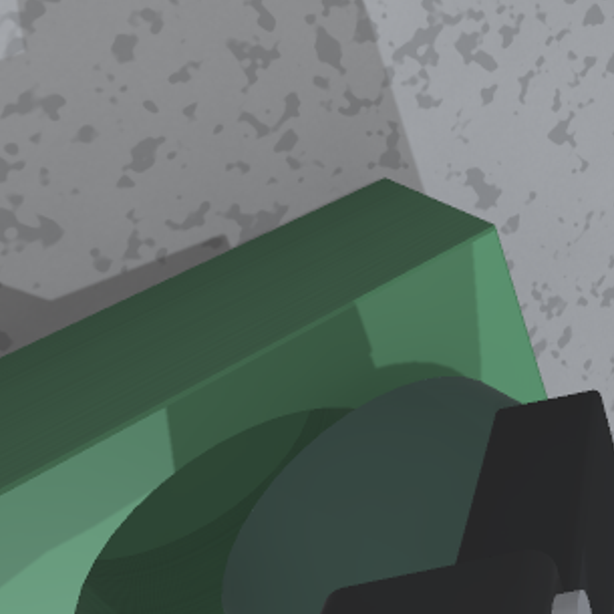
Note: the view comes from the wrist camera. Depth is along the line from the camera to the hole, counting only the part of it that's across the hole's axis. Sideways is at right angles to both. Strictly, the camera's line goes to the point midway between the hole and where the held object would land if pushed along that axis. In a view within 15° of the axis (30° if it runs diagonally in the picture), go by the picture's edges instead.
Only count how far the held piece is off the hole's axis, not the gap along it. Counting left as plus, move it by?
11.8 mm
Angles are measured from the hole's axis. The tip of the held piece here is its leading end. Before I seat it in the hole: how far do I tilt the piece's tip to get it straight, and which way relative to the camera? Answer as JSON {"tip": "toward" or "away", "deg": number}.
{"tip": "away", "deg": 3}
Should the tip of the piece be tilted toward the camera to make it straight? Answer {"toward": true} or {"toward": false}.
{"toward": false}
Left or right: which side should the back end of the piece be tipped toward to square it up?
Left
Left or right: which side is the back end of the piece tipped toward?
Right
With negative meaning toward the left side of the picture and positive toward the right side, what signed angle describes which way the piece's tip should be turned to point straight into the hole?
+4°
